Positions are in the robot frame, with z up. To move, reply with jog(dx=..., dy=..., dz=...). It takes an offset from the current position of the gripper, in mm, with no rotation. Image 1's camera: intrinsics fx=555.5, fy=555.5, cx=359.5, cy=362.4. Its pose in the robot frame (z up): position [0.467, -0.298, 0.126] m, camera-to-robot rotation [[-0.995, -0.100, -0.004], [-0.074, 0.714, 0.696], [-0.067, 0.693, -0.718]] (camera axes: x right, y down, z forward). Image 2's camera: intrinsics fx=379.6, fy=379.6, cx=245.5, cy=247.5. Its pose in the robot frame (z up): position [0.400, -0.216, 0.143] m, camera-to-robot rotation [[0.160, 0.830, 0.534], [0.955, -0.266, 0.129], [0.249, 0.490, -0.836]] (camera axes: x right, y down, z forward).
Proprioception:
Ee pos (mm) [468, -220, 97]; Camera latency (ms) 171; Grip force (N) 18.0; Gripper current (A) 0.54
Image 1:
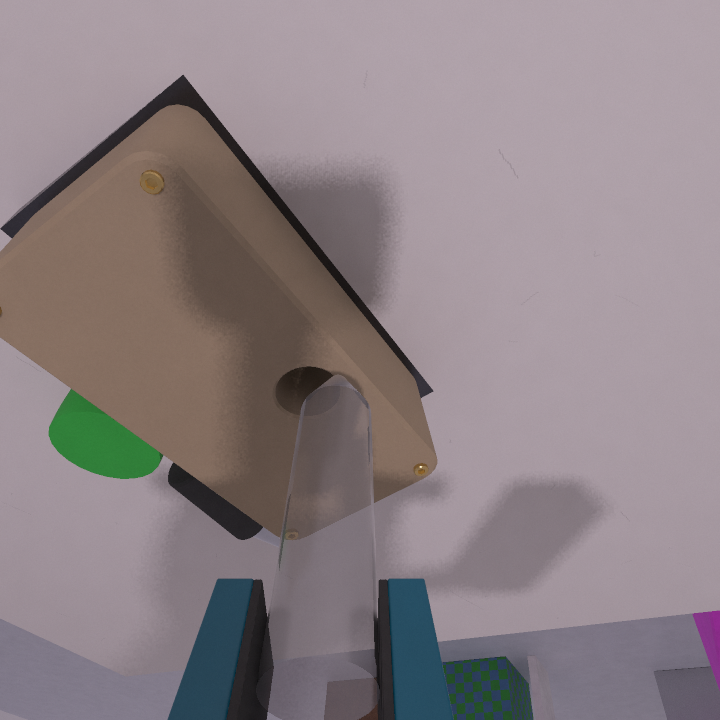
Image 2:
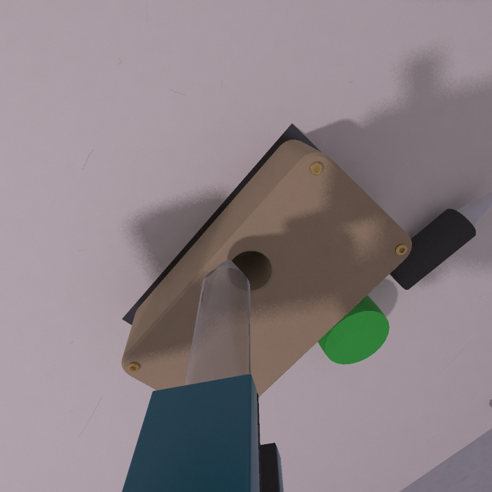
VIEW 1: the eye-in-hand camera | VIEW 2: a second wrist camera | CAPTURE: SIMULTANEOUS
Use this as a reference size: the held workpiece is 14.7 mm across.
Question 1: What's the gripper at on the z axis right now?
97
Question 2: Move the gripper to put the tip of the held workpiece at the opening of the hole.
jog(dx=7, dy=7, dz=-2)
